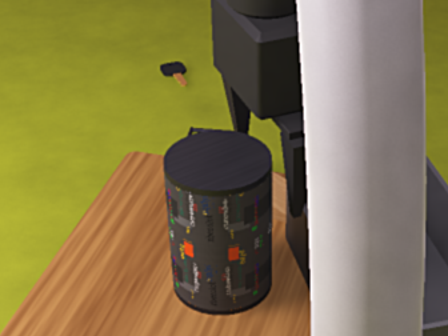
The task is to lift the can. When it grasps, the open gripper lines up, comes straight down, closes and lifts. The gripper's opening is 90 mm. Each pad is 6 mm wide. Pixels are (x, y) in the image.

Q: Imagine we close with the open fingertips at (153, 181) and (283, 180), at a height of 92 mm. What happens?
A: It's held firmly, and lifts cleanly.
